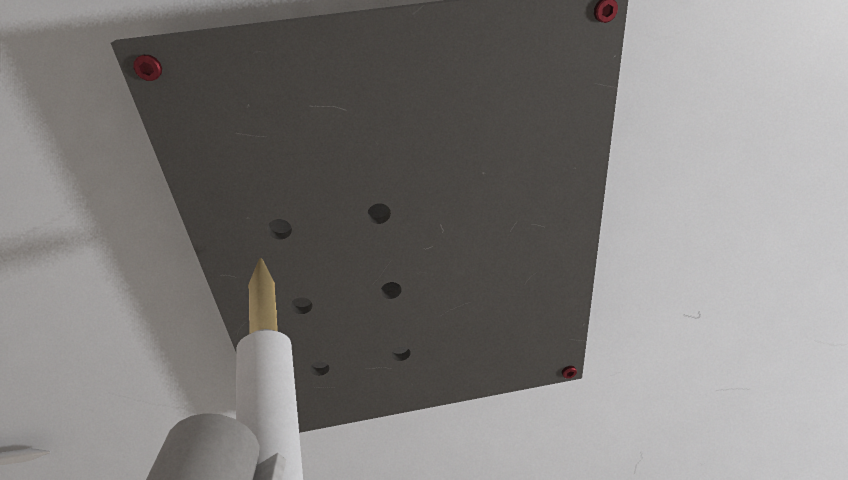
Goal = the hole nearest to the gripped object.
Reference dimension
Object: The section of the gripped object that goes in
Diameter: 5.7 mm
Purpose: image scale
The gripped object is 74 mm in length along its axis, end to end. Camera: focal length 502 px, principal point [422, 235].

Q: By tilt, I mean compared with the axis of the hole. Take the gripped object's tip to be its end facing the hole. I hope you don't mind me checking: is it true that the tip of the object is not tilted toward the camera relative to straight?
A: No
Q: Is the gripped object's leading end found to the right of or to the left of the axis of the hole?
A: Left
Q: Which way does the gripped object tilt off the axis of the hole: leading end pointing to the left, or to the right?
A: Left
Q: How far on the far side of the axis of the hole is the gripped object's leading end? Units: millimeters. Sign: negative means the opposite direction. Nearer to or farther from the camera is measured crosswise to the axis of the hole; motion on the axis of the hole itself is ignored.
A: 4.1
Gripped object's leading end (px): [260, 259]
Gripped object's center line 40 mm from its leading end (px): [266, 404]
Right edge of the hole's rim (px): [291, 231]
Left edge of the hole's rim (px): [267, 227]
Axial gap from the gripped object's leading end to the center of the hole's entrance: 8.8 mm
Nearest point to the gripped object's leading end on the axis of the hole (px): [276, 247]
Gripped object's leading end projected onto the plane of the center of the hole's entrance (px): [264, 240]
